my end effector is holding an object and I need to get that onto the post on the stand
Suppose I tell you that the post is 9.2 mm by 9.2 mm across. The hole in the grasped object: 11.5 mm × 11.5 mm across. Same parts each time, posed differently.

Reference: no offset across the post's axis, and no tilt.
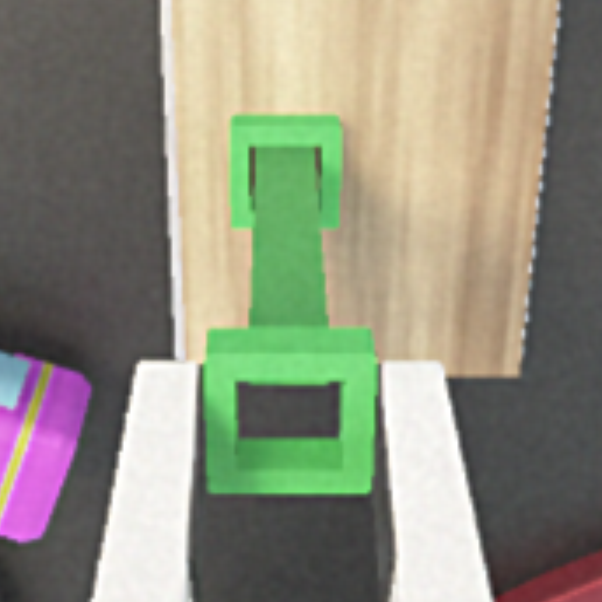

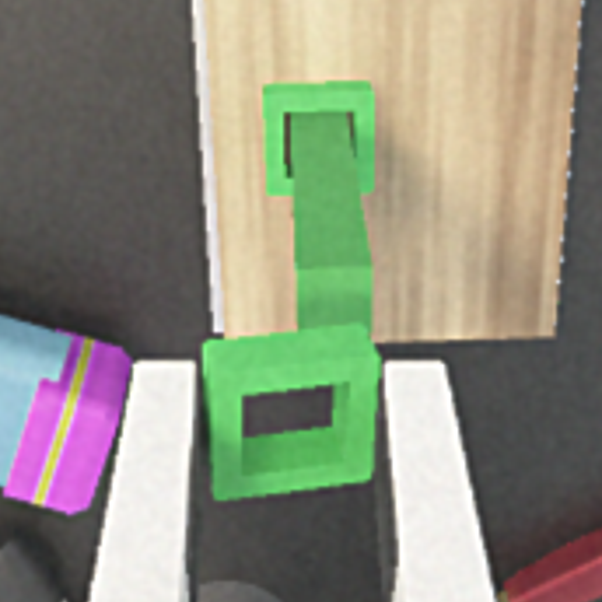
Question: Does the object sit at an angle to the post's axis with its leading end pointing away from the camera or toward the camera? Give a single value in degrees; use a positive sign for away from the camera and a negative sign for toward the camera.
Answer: -8
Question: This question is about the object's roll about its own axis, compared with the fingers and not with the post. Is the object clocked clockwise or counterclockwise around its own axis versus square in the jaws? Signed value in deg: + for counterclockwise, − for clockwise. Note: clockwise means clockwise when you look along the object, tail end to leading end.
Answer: -1
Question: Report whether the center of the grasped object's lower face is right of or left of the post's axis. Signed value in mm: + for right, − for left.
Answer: -6.4
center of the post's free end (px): [334, 302]
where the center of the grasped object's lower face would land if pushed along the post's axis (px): [283, 330]

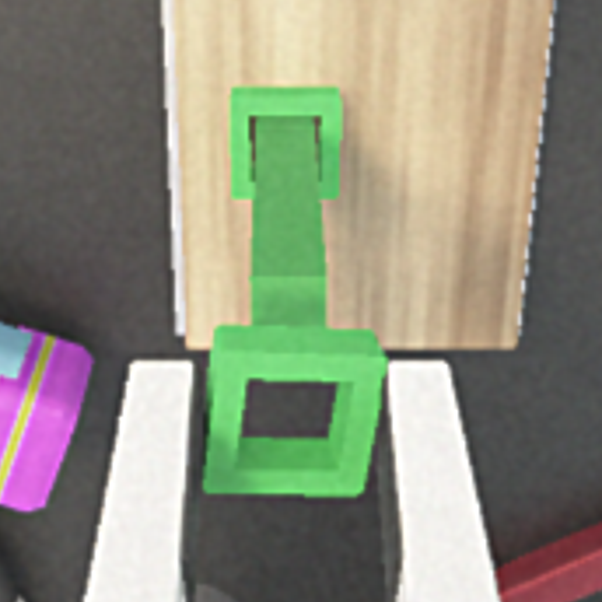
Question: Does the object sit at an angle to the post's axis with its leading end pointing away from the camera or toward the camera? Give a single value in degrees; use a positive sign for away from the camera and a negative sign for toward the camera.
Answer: 0
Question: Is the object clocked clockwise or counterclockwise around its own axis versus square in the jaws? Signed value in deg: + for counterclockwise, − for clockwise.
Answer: -7
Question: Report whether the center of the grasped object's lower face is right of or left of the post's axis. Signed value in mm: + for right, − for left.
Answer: -0.5
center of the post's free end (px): [288, 311]
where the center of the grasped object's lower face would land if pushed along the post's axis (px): [284, 335]
